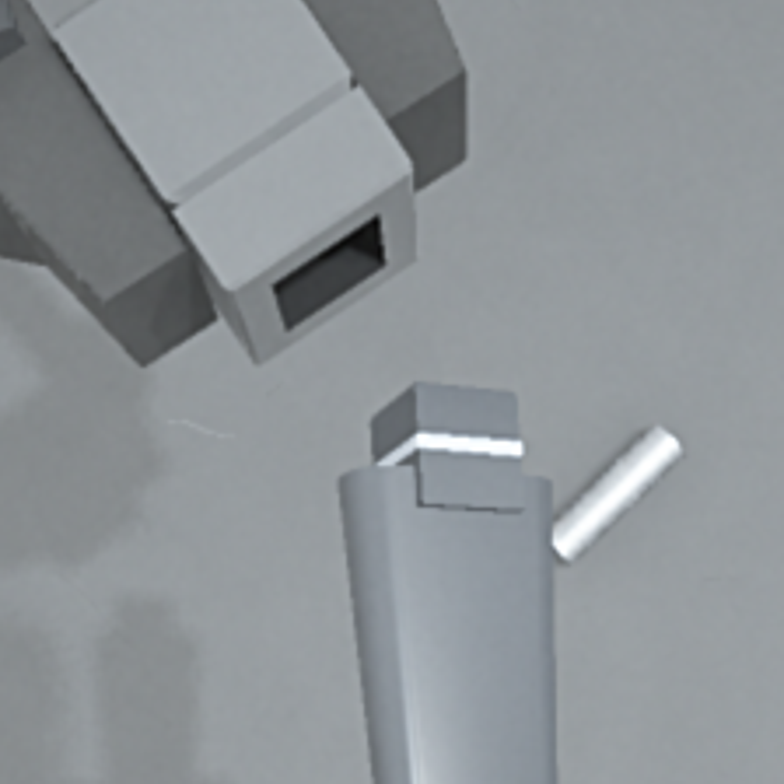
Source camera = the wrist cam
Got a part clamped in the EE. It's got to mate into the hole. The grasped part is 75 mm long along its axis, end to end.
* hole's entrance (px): [331, 275]
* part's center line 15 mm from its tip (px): [454, 596]
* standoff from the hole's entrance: 13.1 mm
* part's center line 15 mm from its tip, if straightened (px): [550, 564]
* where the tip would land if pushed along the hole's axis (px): [347, 264]
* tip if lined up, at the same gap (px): [425, 414]
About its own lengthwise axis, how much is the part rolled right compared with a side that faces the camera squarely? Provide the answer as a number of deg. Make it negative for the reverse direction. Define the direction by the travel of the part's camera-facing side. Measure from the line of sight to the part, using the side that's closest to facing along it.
26.9
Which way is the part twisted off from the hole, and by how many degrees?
Clockwise, 26.9°
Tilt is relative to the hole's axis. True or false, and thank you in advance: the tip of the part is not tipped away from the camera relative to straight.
False
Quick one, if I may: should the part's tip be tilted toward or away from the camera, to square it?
Toward
